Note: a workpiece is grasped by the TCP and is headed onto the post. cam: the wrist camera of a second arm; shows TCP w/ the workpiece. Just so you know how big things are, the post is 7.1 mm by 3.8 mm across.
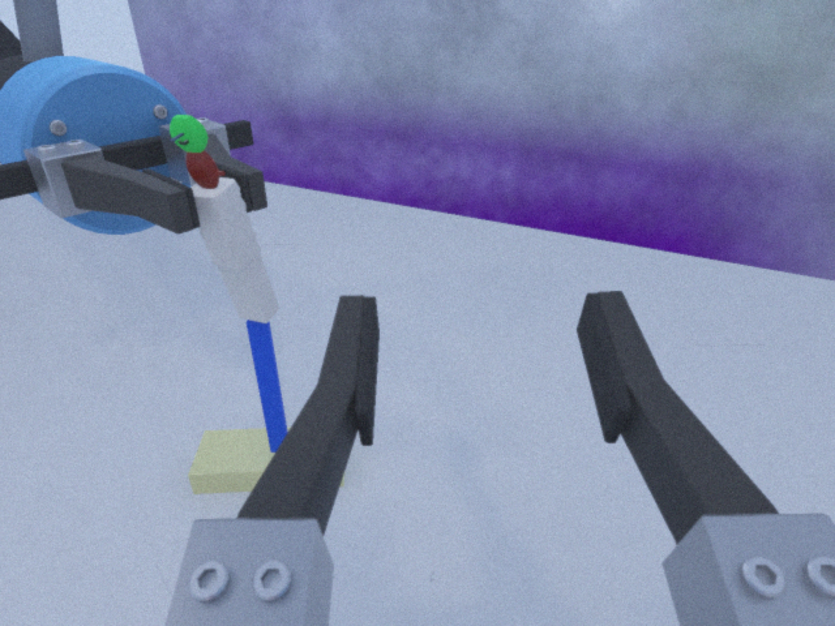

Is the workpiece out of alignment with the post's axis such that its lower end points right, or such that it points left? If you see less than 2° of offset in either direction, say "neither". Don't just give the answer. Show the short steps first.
Lower end at [259, 313]
50 mm back along its center line: [206, 178]
If it were straight, that would be at [233, 165]
The difference has a component of 29.1 px left
At about 3.69 px/mm, that's 29.1 / 3.69 = 7.9 mm
Its tail end leans asin(7.9 / 50) = 9° that way, so its lower end points right
So: Right
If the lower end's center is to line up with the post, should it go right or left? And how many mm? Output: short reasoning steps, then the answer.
Lower end at [259, 313], post at [257, 320]
Gap along the axis ≈ 3.5 mm
Pushed straight on, it lands at [261, 321]
Its miss has a component of 3.3 px right
Scale that way ≈ 3.05 px/mm
Offset = 3.3 / 3.05 = 1.1 mm
So: Left, 1.1 mm
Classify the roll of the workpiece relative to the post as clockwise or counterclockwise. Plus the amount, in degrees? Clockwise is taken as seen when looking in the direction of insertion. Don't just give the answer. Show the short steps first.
Across its lower end, its midline runs from [252, 321] to [266, 305]
Matched to the post, that would run from [257, 321] to [261, 305]
So it's rolled about 26° clockwise
So: Clockwise, 26°
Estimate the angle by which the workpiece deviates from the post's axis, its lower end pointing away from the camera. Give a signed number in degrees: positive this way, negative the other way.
7
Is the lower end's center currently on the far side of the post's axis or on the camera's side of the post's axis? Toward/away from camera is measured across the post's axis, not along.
Camera's side
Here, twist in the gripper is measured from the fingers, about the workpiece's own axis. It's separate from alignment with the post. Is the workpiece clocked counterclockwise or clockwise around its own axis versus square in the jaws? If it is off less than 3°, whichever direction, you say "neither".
Counterclockwise
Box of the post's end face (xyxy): [245, 316, 268, 323]
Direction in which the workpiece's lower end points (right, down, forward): [0.11, 0.75, 0.65]
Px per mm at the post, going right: 3.0
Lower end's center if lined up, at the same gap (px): [255, 311]
